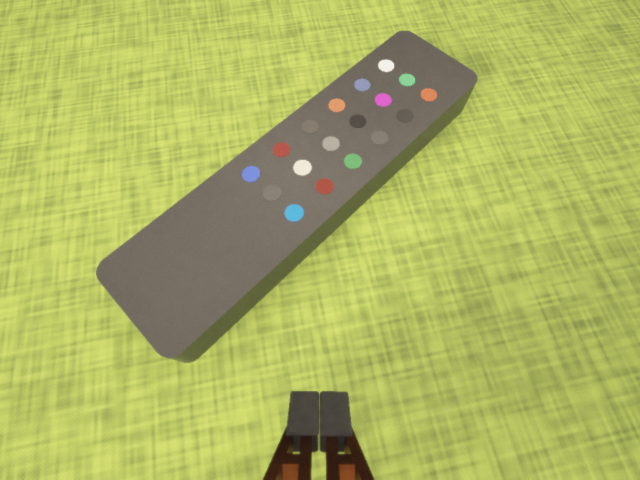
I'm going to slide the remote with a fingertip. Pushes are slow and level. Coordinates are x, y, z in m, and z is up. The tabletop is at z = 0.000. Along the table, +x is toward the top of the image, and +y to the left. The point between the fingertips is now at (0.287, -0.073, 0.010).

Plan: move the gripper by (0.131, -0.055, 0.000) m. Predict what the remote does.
It slides, and turns counterclockwise by about 10° (seen from above).
